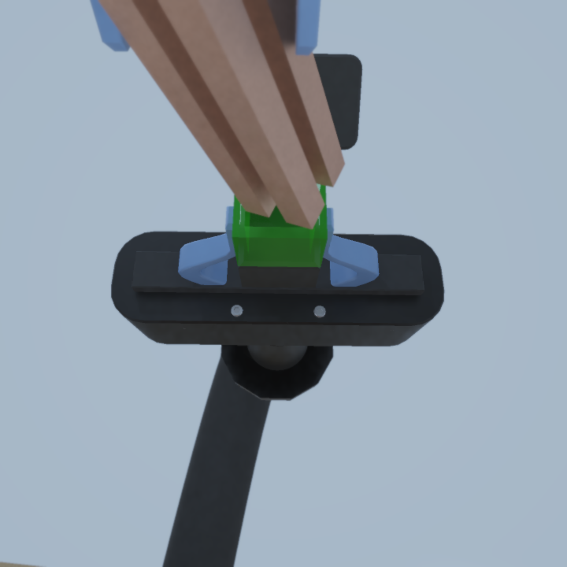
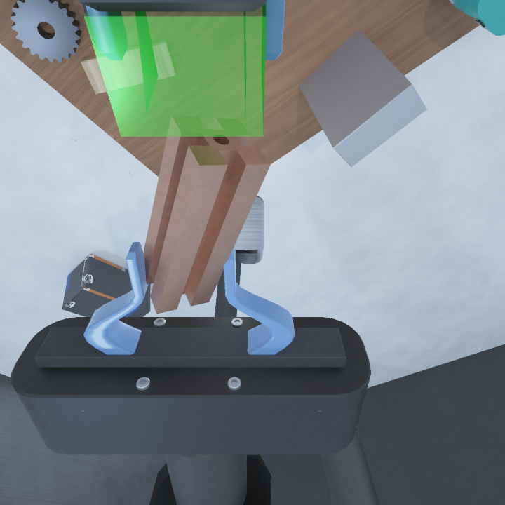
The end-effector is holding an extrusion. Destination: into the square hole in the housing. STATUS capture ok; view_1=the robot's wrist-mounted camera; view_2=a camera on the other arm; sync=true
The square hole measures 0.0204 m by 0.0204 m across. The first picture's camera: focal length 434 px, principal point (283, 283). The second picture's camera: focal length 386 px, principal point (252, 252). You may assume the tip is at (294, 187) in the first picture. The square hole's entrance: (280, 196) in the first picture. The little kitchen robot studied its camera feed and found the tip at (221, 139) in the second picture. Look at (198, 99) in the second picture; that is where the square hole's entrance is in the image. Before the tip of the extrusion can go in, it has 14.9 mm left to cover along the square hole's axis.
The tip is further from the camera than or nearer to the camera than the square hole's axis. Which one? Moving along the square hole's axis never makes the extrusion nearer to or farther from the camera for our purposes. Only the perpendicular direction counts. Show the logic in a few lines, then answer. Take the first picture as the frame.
The first picture: tip at (294, 187), square hole at (280, 196)
The second picture: tip at (221, 139), square hole at (198, 99)
Let g be the gap along the axis, d the offset away from the first picture's camera, and s the offset to the right in the first picture
s ≈ 3.9 mm
In the first picture it looks 2.2 mm out along the axis: 0.53 g + 0.85 d - 0.02 s = 2.2
In the second picture it looks 10.0 mm out along the axis: 0.87 g + 0.49 d + 0.06 s = 10.0
Solving: g = 15.0 mm, d = -6.7 mm
Answer: nearer
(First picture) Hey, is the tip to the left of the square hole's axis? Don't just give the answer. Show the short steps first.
Tip at (294, 187), square hole at (280, 196)
Gap along the axis ≈ 14.9 mm
Pushed straight in, it lands at (292, 216)
Its miss has a component of 13.2 px to the right
Scale that way ≈ 3.41 px/mm
Offset = 13.2 / 3.41 = 3.9 mm
Answer: no
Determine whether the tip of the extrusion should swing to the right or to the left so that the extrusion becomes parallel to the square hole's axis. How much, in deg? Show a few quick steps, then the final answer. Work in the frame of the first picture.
Tip at (294, 187)
30 mm back along its center line: (251, 98)
If it were straight, that would be at (301, 101)
The difference has a component of 50.2 px to the left
At about 5.08 px/mm, that's 50.2 / 5.08 = 9.9 mm
Its rear end leans asin(9.9 / 30) = 19° that way, so its tip points to the right
Answer: 19 degrees left
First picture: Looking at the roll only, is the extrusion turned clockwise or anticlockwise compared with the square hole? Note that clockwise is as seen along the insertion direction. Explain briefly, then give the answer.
Across its tip, its midline runs from (277, 219) to (310, 157)
Matched to the square hole, that would run from (294, 220) to (294, 157)
So it's rolled about 26° clockwise
Answer: clockwise
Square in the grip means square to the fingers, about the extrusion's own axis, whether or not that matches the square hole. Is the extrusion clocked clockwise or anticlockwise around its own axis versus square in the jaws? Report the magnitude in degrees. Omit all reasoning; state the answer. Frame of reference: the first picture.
27 degrees clockwise
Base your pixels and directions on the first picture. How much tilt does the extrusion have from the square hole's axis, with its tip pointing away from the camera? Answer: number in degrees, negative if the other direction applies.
-3
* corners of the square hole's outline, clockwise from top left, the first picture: (247, 166), (314, 167), (315, 227), (244, 226)
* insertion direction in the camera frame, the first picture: [-0.02, 0.36, 0.93]
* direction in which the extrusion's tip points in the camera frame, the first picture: [0.31, 0.40, 0.86]
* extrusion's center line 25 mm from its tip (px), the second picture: (198, 210)
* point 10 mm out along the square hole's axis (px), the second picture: (203, 139)
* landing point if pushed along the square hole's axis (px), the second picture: (217, 83)
